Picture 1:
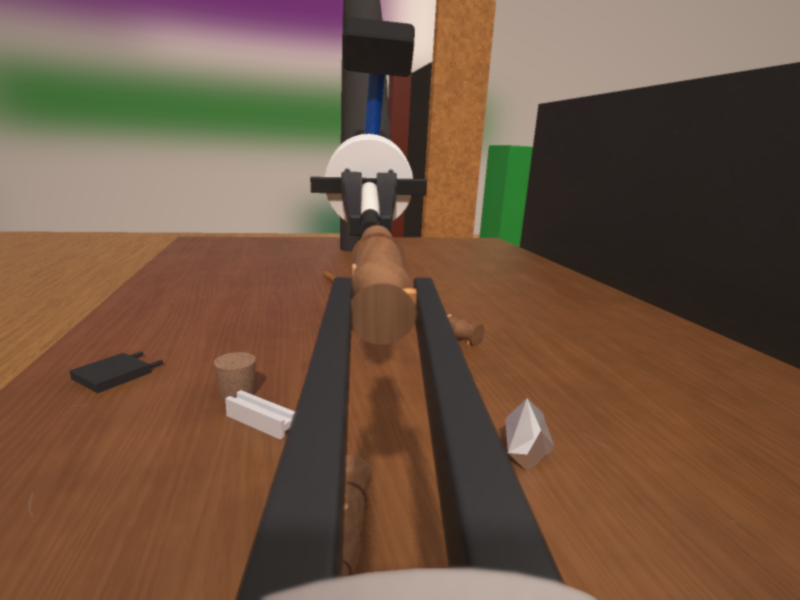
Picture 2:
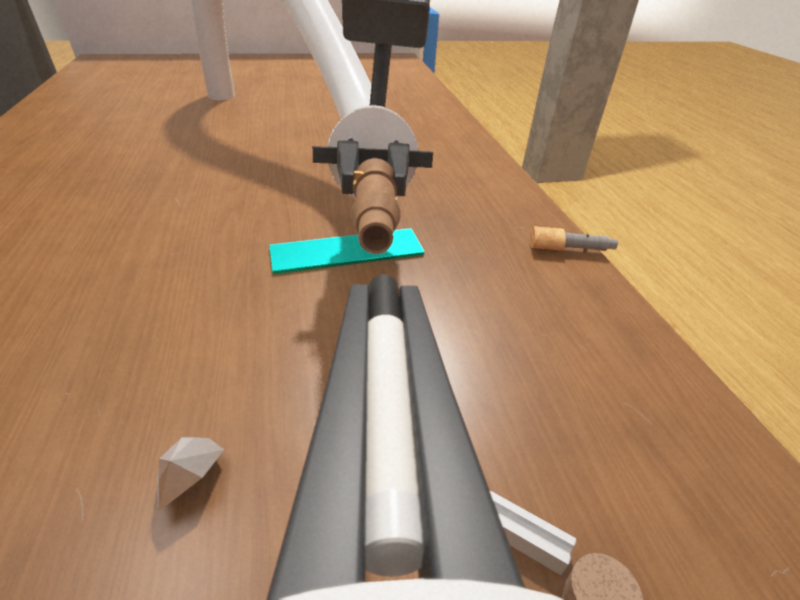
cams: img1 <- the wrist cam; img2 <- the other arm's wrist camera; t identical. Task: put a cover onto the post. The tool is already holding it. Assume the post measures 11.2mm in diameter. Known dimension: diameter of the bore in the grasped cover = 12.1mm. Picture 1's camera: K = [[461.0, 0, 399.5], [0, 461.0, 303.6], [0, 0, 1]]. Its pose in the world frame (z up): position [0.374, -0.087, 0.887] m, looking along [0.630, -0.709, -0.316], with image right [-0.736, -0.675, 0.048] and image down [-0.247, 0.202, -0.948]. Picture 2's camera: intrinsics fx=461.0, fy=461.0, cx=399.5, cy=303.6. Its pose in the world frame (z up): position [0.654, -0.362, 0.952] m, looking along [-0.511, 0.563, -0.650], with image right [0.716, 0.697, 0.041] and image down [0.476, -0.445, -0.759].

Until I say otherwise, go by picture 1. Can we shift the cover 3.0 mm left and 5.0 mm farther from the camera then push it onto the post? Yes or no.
Yes. It's already straight, so go ahead.
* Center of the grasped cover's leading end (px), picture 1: (376, 240)
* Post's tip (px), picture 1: (370, 231)
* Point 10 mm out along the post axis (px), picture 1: (370, 236)
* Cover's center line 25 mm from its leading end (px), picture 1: (378, 258)
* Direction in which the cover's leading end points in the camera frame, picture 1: [-0.07, -0.44, 0.90]
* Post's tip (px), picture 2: (383, 287)
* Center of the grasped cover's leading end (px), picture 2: (376, 238)
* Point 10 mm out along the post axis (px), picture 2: (383, 274)
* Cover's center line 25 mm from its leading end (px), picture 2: (375, 215)
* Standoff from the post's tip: 31.9 mm
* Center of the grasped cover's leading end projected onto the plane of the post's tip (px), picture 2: (376, 275)
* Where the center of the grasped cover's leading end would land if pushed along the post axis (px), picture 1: (375, 222)
